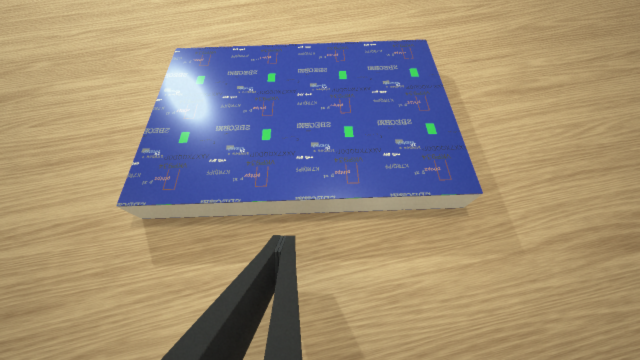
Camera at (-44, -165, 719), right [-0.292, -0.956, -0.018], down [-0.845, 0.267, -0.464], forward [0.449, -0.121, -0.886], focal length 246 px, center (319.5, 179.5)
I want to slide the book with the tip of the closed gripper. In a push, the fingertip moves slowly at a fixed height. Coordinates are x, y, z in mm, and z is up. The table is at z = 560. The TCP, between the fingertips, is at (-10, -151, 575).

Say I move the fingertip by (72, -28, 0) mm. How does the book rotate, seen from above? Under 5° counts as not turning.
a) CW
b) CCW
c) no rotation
c

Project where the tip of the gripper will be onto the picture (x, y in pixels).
(299, 142)

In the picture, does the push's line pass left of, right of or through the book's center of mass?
Through it

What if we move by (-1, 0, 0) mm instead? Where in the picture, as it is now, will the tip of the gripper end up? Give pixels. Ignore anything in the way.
(285, 255)
